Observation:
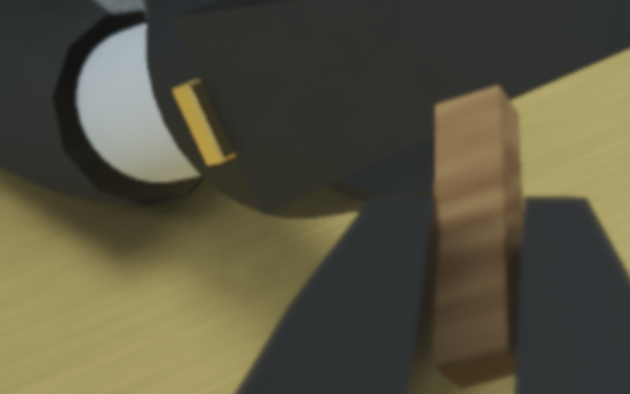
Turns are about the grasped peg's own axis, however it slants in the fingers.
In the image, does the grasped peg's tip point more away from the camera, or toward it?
away

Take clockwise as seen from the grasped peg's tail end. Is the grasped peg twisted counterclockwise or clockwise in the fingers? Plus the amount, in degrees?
counterclockwise, 22 deg

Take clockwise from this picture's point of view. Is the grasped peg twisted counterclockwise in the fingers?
yes

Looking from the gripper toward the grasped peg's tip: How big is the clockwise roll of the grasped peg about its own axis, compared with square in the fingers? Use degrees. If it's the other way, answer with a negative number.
-22
